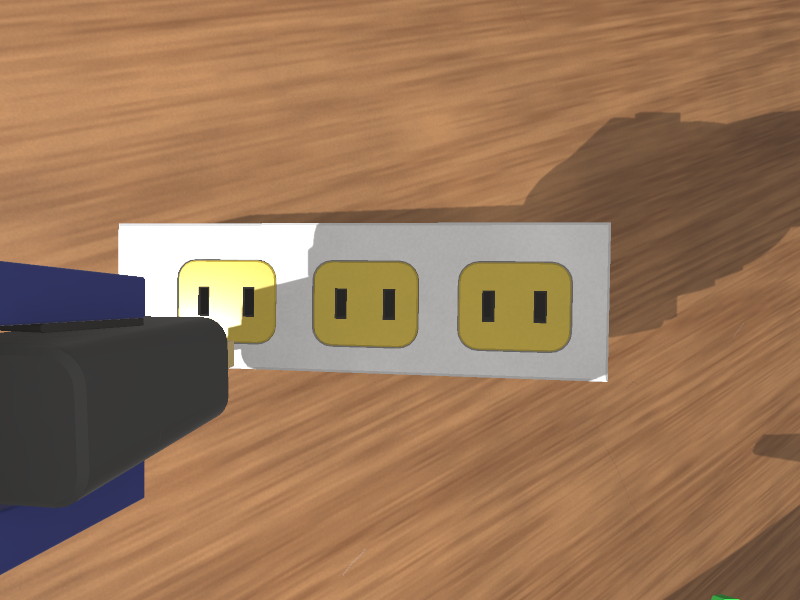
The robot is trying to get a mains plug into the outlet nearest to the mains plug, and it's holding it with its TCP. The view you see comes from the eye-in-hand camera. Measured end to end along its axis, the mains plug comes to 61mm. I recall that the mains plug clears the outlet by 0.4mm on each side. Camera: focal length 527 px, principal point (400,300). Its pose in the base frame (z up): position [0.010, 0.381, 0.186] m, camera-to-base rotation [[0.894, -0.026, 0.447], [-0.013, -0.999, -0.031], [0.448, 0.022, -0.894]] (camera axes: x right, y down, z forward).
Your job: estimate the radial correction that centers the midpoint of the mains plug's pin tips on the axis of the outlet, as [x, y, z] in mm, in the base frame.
[-0.3, 12.4, -0.4]
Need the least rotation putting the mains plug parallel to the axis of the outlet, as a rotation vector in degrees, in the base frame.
[-2, 0, -2]
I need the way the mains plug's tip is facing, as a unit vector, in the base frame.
[0.56, 0.03, -0.83]
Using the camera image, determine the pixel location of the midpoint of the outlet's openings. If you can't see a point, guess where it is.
(225,301)
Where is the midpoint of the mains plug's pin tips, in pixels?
(207,352)
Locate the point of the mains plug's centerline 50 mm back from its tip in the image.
(48,405)
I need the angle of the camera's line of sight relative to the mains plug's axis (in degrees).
29 degrees
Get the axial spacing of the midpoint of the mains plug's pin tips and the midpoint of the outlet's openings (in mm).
11 mm
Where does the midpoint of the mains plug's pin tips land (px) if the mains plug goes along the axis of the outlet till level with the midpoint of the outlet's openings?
(228,347)
